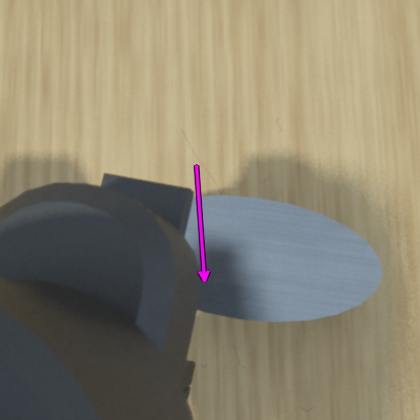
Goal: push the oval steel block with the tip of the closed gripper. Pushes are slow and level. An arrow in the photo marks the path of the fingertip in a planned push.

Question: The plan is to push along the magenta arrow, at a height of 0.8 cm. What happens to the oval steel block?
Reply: It slides, and turns counterclockwise by about 45° (seen from above).
